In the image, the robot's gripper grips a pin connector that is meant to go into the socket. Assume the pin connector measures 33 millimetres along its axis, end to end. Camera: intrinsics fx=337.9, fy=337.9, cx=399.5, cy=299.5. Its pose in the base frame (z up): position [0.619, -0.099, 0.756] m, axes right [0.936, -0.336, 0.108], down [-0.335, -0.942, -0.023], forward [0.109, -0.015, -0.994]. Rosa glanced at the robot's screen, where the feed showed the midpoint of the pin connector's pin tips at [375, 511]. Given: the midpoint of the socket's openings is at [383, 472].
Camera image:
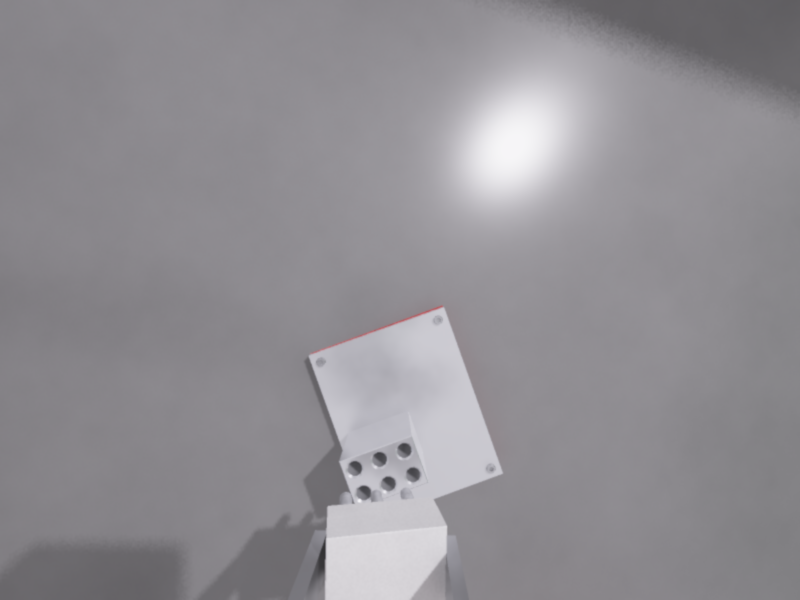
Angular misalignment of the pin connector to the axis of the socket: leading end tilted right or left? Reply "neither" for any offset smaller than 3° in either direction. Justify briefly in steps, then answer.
Leading end at [375, 511]
30 mm back along its center line: [386, 568]
If it were straight, that would be at [370, 572]
The difference has a component of 15.5 px right
At about 3.24 px/mm, that's 15.5 / 3.24 = 4.8 mm
Its rear end leans asin(4.8 / 30) = 9° that way, so its leading end points left
=> left

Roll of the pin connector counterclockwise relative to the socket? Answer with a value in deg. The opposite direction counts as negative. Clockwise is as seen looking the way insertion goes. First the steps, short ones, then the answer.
Across its leading end, its midline runs from [340, 514] to [409, 507]
Matched to the socket, that would run from [342, 526] to [407, 495]
So it's rolled about 21° clockwise
=> -21

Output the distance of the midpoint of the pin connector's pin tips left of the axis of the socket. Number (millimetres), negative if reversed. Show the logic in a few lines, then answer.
Leading end at [375, 511], socket at [383, 472]
Gap along the axis ≈ 19.9 mm
Pushed straight in, it lands at [378, 483]
Its miss has a component of 5.2 px left
Scale that way ≈ 2.2 px/mm
Offset = 5.2 / 2.2 = 2.4 mm
=> +2.4

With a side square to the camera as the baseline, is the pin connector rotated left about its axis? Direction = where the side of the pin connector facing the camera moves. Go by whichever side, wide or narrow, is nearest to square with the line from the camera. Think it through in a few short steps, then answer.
Across its leading end, its midline runs from [340, 514] to [409, 507]
Square to the camera, that would run from [341, 521] to [408, 500]
So it's rolled about 12° right
=> no

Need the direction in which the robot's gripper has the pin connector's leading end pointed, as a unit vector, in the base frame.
[-0.07, 0.02, -1.00]

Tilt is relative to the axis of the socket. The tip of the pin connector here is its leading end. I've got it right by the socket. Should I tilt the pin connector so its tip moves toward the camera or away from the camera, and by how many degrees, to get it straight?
Tip toward the camera, 2°

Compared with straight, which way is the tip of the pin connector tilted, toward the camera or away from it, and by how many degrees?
Away from the camera, 2°

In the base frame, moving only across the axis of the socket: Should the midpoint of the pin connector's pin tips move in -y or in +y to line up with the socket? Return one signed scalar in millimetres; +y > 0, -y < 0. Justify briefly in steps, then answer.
Move right ≈ 2.4 mm, along [0.91, -0.40, 0.08]
Move away from the camera ≈ -5.1 mm, along [-0.40, -0.92, -0.04]
y: 2.4 × -0.4 + -5.1 × -0.92 = 3.7 mm
=> +3.7

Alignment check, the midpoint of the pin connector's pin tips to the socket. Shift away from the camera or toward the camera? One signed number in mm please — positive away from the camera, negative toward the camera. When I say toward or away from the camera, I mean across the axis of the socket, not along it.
-5.1

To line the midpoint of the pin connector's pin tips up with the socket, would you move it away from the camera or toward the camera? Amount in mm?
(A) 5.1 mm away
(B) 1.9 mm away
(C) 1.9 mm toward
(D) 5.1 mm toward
D

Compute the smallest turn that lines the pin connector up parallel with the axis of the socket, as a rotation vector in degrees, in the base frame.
[-1, -9, 0]

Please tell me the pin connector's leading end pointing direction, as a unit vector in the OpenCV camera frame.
[-0.18, 0.02, 0.98]

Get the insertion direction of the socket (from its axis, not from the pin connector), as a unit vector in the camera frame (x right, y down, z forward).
[-0.02, -0.01, 1.00]

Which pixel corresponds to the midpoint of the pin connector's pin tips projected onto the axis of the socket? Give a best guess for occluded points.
[382, 498]
